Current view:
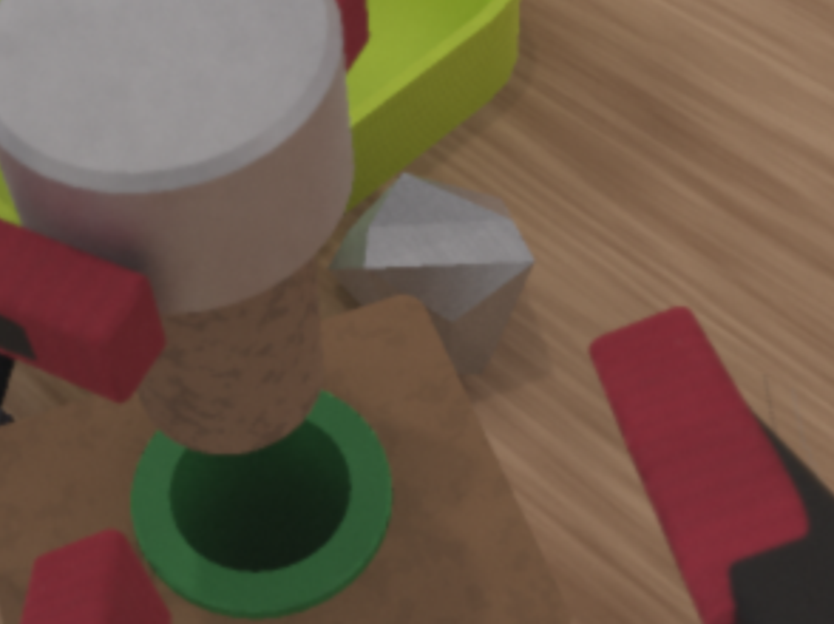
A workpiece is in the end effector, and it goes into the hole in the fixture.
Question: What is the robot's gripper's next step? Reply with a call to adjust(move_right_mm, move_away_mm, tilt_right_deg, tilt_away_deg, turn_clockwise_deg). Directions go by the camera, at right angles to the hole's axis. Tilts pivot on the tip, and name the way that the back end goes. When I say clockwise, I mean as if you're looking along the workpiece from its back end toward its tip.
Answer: adjust(0.2, 0.0, 0, 0, 0)
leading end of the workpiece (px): (230, 372)
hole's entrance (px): (259, 488)
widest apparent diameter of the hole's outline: 183 px
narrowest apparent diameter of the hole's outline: 160 px
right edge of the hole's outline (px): (348, 468)
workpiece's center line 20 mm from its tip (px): (202, 250)
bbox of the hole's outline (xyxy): [169, 410, 350, 572]
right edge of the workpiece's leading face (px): (321, 351)
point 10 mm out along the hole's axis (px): (249, 444)
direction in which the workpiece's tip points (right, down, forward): [0.11, 0.54, 0.84]
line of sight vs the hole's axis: 29°
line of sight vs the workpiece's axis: 33°
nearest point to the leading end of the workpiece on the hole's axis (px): (233, 372)
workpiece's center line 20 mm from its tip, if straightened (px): (202, 250)
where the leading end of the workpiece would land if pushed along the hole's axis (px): (257, 489)
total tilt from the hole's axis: 0°
